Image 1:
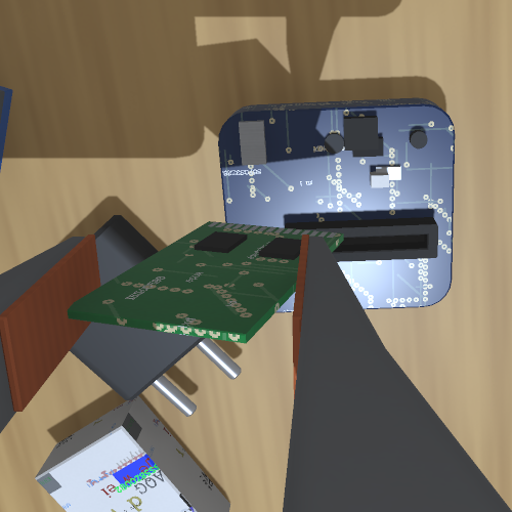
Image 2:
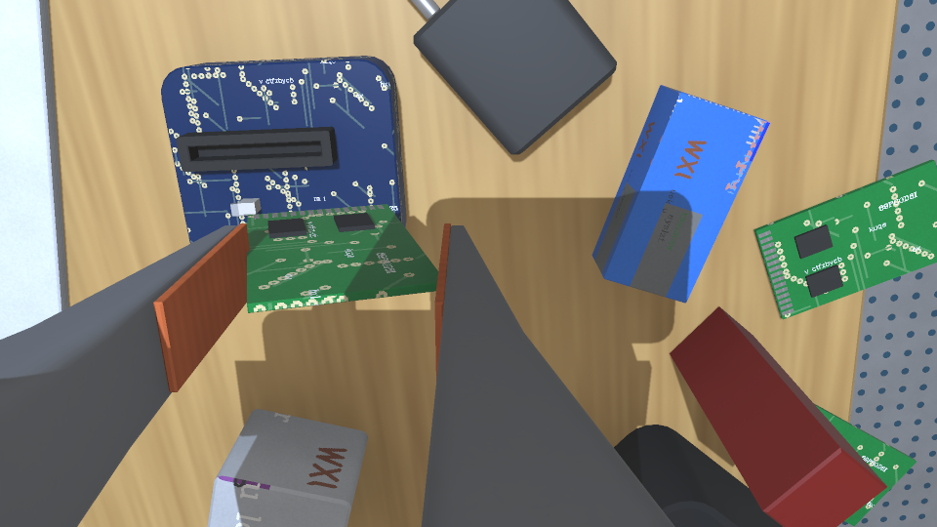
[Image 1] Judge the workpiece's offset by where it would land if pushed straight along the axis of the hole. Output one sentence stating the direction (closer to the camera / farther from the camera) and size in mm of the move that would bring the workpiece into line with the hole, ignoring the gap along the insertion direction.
Move it 9.5 mm farther from the camera.
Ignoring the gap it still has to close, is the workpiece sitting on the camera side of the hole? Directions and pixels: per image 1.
Yes
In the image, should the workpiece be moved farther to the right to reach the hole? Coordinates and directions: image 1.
Yes
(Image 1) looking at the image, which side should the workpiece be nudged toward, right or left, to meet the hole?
right
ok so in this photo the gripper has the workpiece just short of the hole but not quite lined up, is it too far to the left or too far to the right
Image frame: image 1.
too far to the left
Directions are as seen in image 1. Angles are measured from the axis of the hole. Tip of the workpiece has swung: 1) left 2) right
2
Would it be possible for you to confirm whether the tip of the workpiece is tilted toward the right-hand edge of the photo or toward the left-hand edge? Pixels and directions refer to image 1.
It is tilted toward the right-hand edge.
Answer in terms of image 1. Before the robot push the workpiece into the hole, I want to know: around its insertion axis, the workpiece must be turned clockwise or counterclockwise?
Counterclockwise
